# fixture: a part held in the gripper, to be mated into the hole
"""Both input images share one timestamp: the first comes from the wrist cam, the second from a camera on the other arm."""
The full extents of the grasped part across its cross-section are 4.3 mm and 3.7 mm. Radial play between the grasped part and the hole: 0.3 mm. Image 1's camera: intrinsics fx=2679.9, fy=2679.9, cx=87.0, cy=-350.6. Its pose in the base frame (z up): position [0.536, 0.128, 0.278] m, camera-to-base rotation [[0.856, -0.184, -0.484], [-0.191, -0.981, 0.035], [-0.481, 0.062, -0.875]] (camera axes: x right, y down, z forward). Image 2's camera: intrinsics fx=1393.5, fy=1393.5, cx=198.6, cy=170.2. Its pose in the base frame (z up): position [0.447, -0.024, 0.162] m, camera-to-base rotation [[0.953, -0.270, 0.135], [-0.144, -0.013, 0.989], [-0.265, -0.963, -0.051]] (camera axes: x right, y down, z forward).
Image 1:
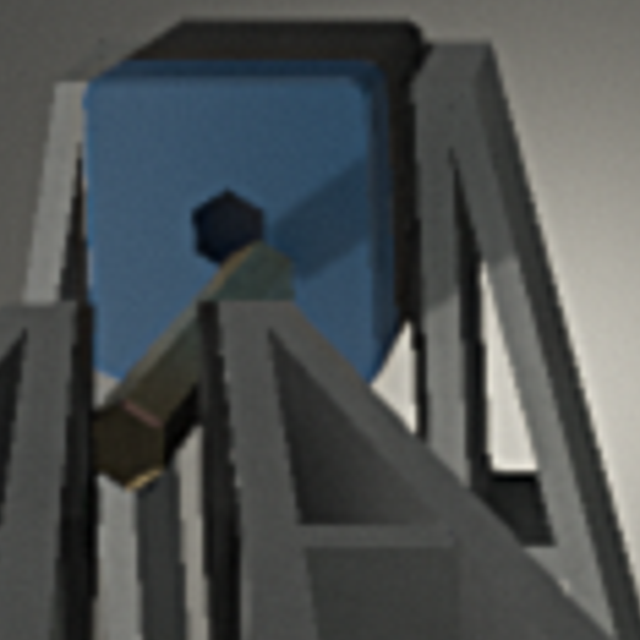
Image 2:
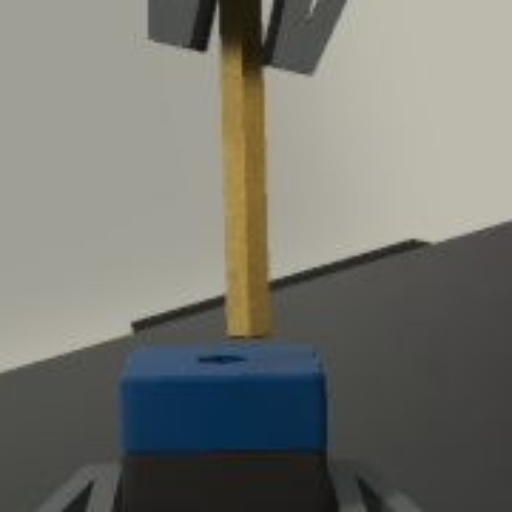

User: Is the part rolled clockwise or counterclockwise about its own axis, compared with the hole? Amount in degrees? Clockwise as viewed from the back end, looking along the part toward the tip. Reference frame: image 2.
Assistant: 0 degrees

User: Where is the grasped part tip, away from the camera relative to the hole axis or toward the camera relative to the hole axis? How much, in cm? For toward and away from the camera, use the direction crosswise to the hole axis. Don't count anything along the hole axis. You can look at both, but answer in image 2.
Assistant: Toward, 0.20 cm

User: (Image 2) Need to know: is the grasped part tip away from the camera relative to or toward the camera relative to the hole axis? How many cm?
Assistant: Toward, 0.20 cm

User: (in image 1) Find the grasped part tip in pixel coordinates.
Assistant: (262, 276)

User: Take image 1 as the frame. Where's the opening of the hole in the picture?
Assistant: (229, 231)

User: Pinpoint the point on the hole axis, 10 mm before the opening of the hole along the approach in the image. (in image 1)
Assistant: (192, 272)

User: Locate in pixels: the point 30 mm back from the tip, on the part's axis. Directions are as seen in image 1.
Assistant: (136, 431)

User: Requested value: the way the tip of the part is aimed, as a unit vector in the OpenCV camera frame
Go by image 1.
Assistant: [0.26, -0.01, 0.97]

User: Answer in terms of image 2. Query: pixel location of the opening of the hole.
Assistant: (222, 359)

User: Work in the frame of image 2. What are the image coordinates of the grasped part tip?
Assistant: (248, 336)

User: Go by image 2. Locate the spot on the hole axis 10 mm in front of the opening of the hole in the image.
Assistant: (220, 247)

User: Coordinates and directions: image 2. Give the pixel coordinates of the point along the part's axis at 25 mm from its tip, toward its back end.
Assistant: (241, 50)

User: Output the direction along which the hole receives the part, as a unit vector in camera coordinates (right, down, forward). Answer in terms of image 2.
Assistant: [0.02, 1.00, 0.02]

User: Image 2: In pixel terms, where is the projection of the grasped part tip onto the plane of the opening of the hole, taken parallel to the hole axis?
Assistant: (249, 362)

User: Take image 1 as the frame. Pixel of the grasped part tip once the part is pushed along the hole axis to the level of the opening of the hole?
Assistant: (270, 267)

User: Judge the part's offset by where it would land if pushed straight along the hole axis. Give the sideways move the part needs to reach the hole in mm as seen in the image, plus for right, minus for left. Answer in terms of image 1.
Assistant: -2.4 mm

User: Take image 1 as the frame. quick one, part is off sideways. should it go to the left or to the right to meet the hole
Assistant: to the left
